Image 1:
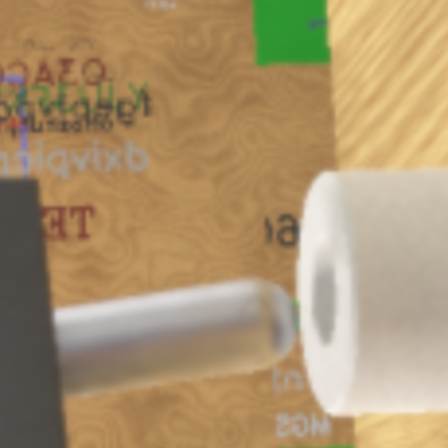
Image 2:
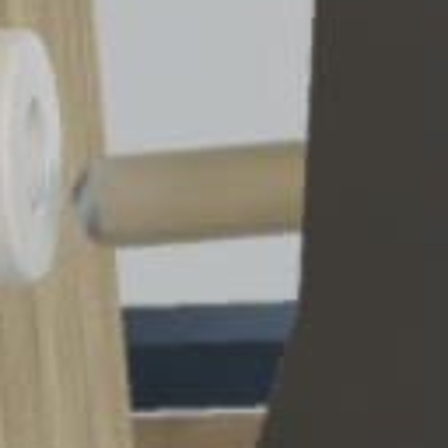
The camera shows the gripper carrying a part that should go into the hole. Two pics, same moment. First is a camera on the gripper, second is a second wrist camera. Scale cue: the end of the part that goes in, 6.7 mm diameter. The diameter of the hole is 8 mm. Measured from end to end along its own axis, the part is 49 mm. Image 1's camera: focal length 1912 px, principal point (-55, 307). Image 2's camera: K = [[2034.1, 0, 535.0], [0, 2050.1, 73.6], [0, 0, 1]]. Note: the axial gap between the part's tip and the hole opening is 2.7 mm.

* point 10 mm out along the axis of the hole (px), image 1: (188, 296)
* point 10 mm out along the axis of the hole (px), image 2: (177, 151)
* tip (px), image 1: (296, 317)
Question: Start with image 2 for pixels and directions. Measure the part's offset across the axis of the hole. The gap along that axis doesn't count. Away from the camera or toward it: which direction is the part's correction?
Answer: Away from the camera.
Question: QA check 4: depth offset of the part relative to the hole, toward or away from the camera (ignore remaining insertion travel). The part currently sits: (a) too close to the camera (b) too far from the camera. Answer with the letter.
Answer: a
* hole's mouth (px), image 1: (323, 293)
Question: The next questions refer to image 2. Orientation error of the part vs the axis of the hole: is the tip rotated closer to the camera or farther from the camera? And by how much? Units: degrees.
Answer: 8° farther
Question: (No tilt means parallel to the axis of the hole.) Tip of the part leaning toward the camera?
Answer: No
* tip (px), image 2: (73, 206)
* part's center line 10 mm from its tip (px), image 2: (210, 193)
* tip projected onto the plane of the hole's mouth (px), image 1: (334, 315)
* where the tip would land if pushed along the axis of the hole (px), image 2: (35, 207)
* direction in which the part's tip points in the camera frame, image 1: [0.99, -0.16, -0.06]
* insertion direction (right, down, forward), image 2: [-1.00, 0.03, -0.03]
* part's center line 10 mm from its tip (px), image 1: (158, 338)
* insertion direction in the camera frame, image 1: [1.00, -0.03, 0.03]
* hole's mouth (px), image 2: (37, 155)
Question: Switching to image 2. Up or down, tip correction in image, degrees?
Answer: Up 3°
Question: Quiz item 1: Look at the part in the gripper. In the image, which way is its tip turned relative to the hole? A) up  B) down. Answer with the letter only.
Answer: B
